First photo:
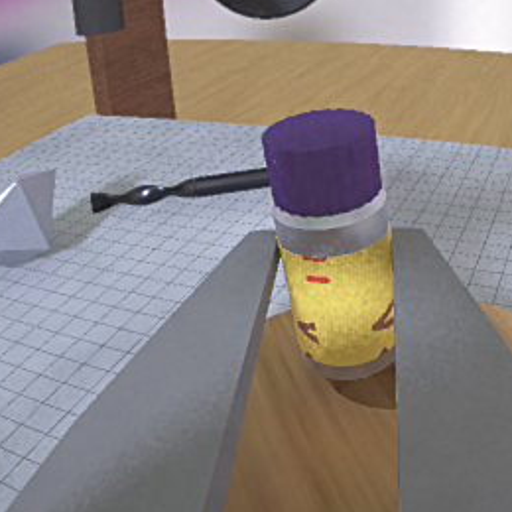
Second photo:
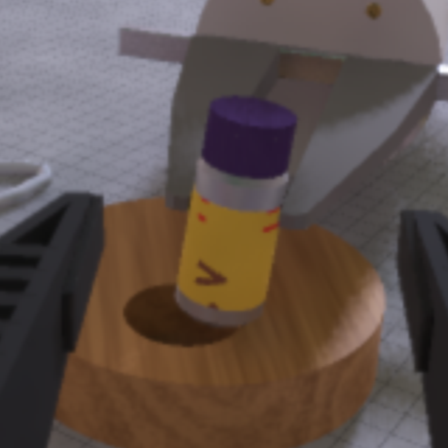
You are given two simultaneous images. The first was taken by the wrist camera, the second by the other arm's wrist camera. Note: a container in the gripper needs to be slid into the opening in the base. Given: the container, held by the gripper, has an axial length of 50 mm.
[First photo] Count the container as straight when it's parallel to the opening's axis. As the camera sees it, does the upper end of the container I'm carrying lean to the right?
No
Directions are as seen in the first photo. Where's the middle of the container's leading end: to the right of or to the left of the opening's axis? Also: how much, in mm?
8.2 mm left
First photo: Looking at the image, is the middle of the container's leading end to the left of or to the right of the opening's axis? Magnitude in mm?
8.2 mm left
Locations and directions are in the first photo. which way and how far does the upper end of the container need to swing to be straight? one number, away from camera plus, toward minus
+2°
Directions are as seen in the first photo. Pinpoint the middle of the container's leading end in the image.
x=352, y=353
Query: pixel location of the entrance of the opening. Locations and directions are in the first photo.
x=392, y=364
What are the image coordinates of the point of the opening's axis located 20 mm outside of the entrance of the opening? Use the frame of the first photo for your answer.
x=392, y=282
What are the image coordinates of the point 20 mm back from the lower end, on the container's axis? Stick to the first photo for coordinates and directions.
x=339, y=273
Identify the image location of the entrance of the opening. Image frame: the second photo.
x=183, y=313
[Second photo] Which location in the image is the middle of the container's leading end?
x=217, y=308
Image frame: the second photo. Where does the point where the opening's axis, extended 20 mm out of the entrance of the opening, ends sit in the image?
x=188, y=237
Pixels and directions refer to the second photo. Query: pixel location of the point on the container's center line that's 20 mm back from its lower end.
x=231, y=231
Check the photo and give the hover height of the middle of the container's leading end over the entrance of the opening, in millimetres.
2.9
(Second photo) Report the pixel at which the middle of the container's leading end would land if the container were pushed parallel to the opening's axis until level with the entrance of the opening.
x=217, y=319
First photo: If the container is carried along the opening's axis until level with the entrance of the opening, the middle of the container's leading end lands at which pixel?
x=353, y=364
